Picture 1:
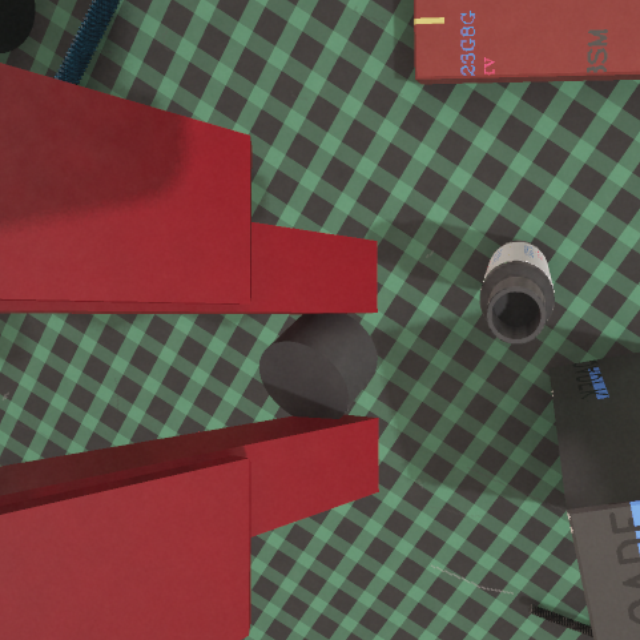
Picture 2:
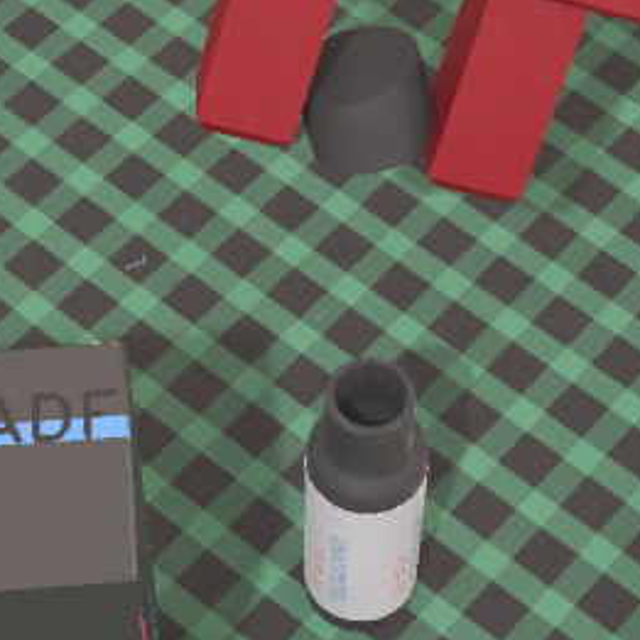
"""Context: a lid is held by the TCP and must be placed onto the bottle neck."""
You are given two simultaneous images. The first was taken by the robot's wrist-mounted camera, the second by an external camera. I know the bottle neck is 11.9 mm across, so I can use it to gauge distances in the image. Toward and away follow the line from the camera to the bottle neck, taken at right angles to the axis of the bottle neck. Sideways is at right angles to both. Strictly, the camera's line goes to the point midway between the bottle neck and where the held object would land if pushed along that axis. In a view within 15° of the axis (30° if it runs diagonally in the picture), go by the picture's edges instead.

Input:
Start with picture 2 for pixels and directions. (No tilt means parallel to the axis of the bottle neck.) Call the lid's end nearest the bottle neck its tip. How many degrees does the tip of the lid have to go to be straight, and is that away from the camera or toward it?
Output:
15°, away from the camera
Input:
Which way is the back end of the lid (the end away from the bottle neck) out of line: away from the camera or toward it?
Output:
Away from the camera
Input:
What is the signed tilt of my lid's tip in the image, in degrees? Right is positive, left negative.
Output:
16°
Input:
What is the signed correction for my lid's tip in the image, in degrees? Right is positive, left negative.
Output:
-16°
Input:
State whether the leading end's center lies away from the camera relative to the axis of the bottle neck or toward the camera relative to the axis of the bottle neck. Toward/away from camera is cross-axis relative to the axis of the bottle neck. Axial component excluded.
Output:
Away
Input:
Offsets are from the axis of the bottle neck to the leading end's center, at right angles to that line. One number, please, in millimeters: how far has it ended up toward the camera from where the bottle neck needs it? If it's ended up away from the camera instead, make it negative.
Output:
-33.2 mm
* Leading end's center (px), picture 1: (336, 347)
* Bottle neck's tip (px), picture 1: (516, 315)
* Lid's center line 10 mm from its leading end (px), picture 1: (307, 378)
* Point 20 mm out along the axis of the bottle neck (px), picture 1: (514, 345)
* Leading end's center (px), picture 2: (375, 134)
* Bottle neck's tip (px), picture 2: (370, 394)
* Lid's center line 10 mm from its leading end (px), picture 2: (357, 74)
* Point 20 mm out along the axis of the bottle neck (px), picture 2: (375, 309)
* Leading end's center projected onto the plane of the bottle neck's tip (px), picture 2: (372, 189)
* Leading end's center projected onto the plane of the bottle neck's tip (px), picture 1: (353, 329)
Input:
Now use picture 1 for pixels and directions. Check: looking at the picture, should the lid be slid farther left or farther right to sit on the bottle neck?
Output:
Farther right
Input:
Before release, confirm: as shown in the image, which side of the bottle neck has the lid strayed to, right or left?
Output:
Left
